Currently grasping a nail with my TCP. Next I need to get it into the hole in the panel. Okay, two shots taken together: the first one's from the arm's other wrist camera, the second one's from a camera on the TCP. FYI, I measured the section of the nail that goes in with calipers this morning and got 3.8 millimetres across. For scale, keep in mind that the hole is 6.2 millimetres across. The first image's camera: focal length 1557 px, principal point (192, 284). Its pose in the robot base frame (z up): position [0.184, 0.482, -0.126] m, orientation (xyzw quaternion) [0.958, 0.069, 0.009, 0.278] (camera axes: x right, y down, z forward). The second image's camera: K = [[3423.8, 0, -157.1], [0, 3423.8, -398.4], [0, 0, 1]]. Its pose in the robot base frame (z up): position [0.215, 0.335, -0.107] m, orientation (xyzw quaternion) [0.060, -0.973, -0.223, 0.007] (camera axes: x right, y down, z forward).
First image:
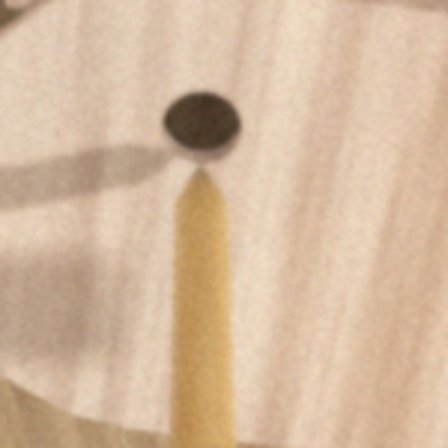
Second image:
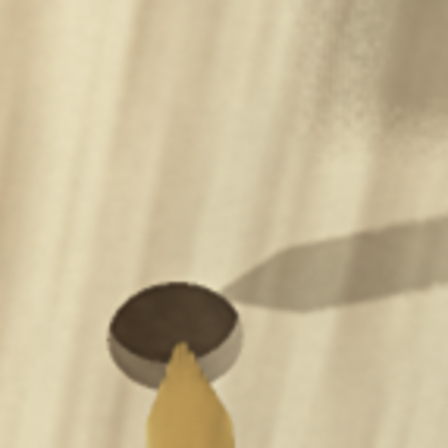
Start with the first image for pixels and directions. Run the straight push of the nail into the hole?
Not yet. Move the nail 1.9 mm towards the camera. Then push it straight in.
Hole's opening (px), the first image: (201, 127)
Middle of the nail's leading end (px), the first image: (201, 169)
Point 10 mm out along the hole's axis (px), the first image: (199, 191)
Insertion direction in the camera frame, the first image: [0.02, -0.53, 0.85]
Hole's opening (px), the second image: (175, 337)
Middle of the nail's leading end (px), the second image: (181, 347)
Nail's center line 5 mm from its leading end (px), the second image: (188, 420)
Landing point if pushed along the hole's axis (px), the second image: (176, 303)
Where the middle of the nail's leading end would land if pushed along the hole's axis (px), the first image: (201, 150)
